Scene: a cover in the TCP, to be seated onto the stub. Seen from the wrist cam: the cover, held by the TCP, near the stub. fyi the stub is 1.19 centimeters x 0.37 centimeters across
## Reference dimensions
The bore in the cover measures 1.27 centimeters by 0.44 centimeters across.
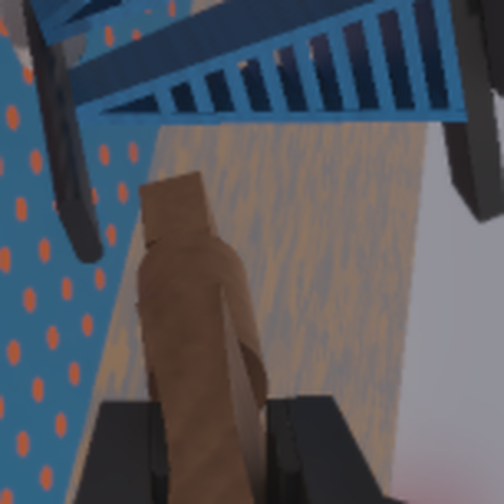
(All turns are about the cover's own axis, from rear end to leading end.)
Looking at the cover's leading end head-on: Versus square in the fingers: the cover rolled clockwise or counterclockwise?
clockwise
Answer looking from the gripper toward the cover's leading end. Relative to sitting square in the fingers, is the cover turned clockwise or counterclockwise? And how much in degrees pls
13 deg counterclockwise
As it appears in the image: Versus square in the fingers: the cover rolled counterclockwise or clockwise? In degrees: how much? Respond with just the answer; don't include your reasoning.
13 deg counterclockwise
